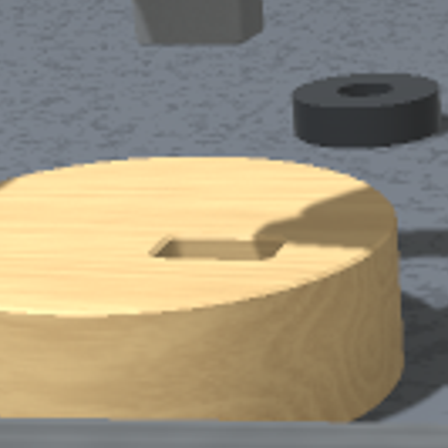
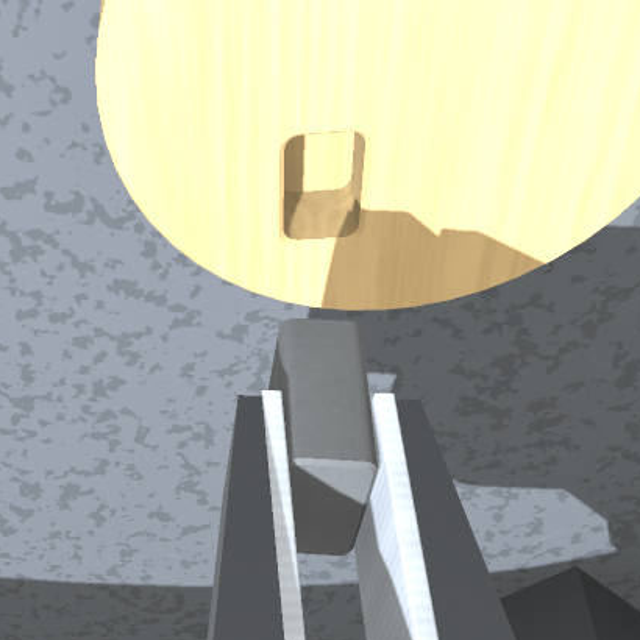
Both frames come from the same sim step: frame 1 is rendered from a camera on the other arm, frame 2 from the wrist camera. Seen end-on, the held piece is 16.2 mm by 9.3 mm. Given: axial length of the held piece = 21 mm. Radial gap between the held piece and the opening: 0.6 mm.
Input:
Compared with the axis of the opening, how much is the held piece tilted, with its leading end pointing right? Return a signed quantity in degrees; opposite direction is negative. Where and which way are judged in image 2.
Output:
1
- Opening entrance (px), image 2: (323, 191)
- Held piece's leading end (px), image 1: (200, 38)
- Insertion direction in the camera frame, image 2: [0.05, -0.78, 0.62]
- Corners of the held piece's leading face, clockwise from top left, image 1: (137, 45), (162, 31), (263, 30), (240, 45)
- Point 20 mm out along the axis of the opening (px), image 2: (336, 292)
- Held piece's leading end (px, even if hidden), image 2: (311, 367)
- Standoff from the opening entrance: 31.7 mm
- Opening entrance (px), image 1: (217, 246)
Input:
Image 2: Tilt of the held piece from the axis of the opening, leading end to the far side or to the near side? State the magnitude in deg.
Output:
Far side, 1 degree
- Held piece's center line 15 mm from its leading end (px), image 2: (317, 465)
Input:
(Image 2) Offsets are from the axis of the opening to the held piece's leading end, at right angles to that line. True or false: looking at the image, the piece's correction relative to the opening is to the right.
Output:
True
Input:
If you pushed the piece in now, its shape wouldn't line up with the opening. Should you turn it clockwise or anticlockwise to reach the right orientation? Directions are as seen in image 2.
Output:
Turn it anticlockwise.
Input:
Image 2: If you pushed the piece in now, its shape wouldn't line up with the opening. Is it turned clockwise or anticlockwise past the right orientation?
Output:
It's turned clockwise past it.
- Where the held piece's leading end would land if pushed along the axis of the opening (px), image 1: (216, 255)
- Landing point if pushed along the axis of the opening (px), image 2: (294, 199)
